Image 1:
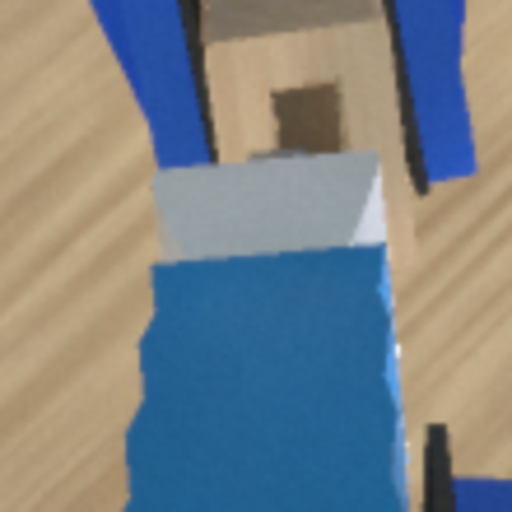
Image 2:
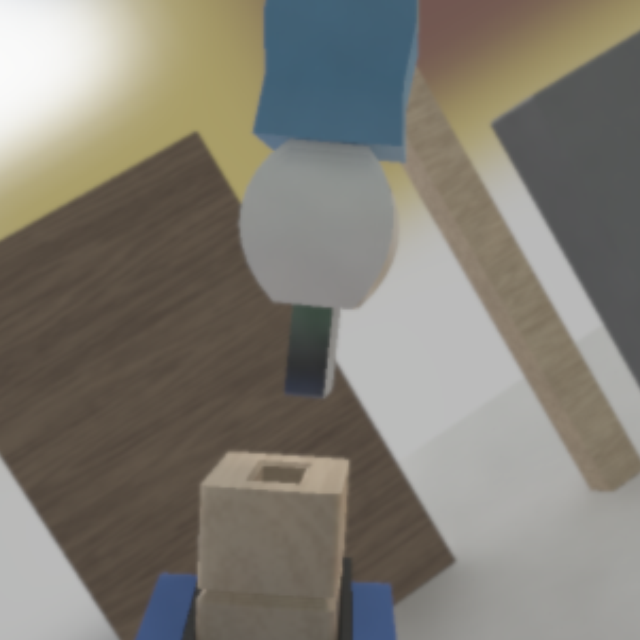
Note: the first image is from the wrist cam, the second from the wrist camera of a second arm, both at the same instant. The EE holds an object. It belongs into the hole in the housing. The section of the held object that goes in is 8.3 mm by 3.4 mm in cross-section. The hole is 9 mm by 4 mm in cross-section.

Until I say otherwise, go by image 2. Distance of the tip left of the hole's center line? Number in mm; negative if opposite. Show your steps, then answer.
Tip at (308, 392), hole at (280, 471)
Gap along the axis ≈ 7.0 mm
Pushed straight in, it lands at (304, 471)
Its miss has a component of 24.6 px right
Scale that way ≈ 11.36 px/mm
Offset = 24.6 / 11.36 = 2.2 mm
=> -2.2
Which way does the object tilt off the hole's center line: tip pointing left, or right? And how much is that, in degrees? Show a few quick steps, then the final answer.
Tip at (308, 392)
30 mm back along its center line: (344, 41)
If it were straight, that would be at (327, 39)
The difference has a component of 17.3 px right
At about 11.89 px/mm, that's 17.3 / 11.89 = 1.5 mm
Its back end leans asin(1.5 / 30) = 3° that way, so its tip points left
=> left, 3°
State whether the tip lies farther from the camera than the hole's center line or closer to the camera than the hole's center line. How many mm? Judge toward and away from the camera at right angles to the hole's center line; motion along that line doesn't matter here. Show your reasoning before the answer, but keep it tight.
Image 2: tip at (308, 392), hole at (280, 471)
Image 1: tip at (284, 212), hole at (312, 157)
Let g be the gap along the axis, d the offset away from image 2's camera, and s the offset to the right in image 2
s ≈ 2.2 mm
In image 2 it looks 7.0 mm out along the axis: 0.98 g + 0.19 d = 7.0
In image 1 it looks 3.0 mm out along the axis: 0.33 g + 0.94 d + 0.08 s = 3.0
Solving: g = 7.0 mm, d = 0.5 mm
=> farther, 0.5 mm
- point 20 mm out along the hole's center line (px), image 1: (328, 276)
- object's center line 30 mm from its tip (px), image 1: (278, 442)
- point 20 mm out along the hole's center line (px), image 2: (291, 242)
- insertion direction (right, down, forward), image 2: [-0.05, 0.99, 0.14]
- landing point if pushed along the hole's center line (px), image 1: (280, 172)
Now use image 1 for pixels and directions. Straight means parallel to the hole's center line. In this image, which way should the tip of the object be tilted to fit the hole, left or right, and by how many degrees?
Left, 3 degrees
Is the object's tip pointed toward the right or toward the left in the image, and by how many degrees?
Toward the right, 3°
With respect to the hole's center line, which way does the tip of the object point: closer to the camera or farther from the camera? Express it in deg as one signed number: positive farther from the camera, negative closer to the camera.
-1
